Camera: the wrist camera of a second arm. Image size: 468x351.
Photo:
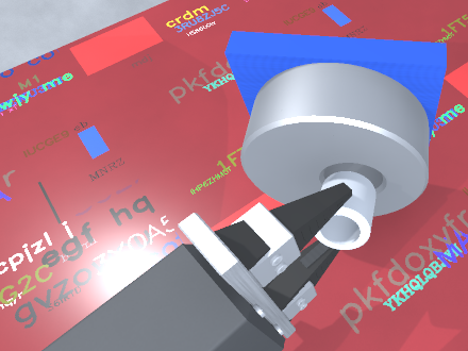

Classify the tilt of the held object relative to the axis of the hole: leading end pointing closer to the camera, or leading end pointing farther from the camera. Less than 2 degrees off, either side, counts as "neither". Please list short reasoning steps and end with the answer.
If it were straight, the held object would be seen about 61° from end-on
It's seen about 40° from end-on
Its rear end leans 61 - 40 = 21° closer to the camera, so its leading end points farther from the camera
Answer: Farther
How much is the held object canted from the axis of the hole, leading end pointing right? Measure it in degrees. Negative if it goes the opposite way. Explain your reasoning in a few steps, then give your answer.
Leading end at [348, 193]
20 mm back along its center line: [341, 224]
If it were straight, that would be at [344, 234]
The difference has a component of 3.8 px left
At about 2.42 px/mm, that's 3.8 / 2.42 = 1.6 mm
Its rear end leans asin(1.6 / 20) = 5° that way, so its leading end points right
Answer: 5
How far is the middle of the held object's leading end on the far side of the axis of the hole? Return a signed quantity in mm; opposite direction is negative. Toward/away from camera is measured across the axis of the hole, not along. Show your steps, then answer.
Leading end at [348, 193], hole at [353, 181]
Gap along the axis ≈ 5.3 mm
Pushed straight in, it lands at [350, 182]
Its miss has a component of 1.8 px farther from the camera
Scale that way ≈ 1.12 px/mm
Offset = 1.8 / 1.12 = 1.6 mm
Answer: 1.6
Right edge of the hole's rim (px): [382, 184]
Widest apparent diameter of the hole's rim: 59 px
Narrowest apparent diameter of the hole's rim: 30 px
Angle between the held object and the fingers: 43 degrees
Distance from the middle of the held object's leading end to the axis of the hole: 2.0 mm
